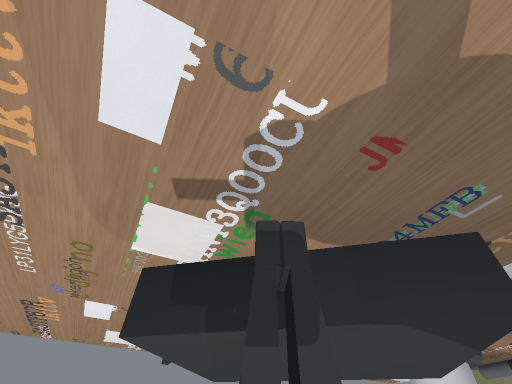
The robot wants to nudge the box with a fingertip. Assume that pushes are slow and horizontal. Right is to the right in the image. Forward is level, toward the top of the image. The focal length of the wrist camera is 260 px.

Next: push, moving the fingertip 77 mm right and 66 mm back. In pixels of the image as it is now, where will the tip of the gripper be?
[399, 298]

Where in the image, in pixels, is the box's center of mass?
[307, 328]

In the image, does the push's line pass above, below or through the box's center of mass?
Above it

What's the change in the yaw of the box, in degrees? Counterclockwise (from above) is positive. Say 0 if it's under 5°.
-23

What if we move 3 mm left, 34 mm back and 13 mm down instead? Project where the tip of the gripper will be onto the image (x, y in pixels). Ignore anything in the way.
[268, 250]

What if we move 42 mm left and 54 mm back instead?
[200, 287]
